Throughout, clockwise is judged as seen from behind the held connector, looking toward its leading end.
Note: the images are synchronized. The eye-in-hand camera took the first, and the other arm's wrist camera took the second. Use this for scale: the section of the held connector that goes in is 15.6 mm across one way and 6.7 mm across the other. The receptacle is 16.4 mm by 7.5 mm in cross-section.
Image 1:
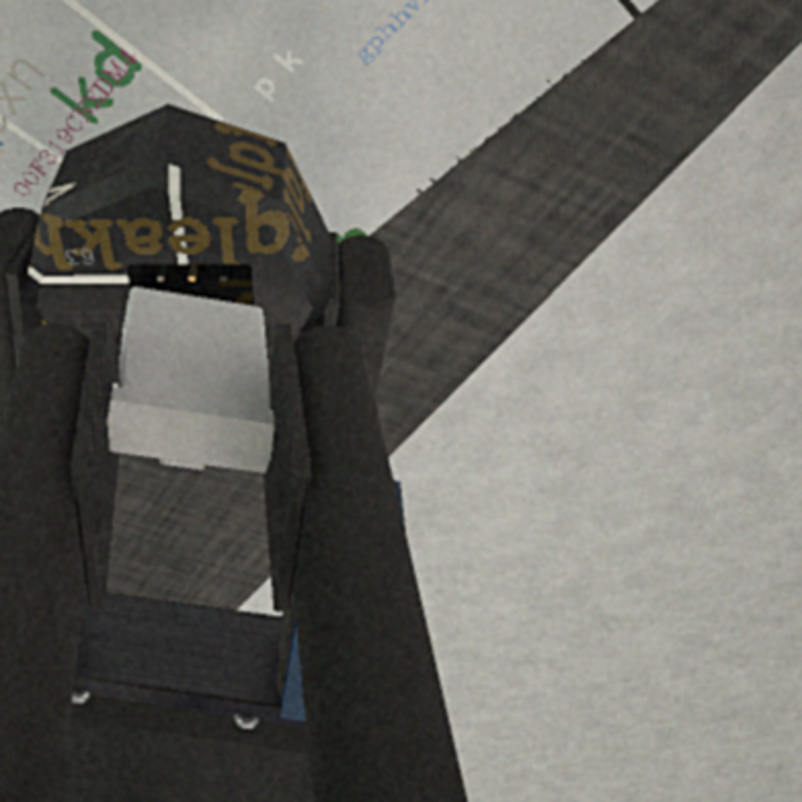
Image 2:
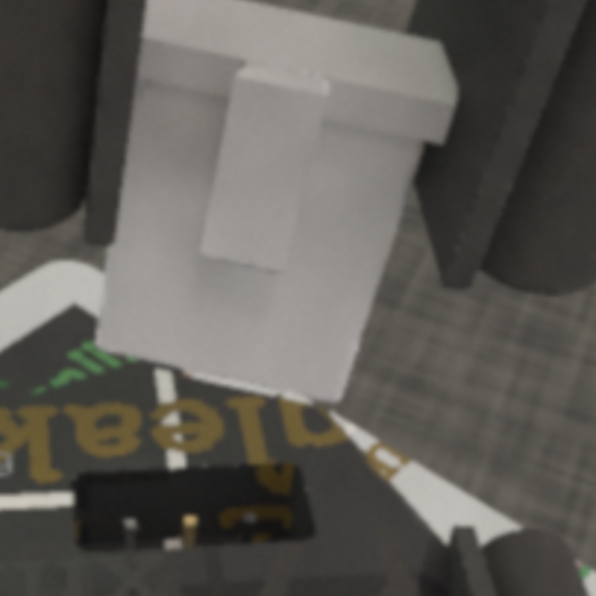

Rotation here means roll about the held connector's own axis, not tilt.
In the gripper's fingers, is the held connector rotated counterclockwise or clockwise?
Clockwise
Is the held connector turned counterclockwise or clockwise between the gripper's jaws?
Clockwise
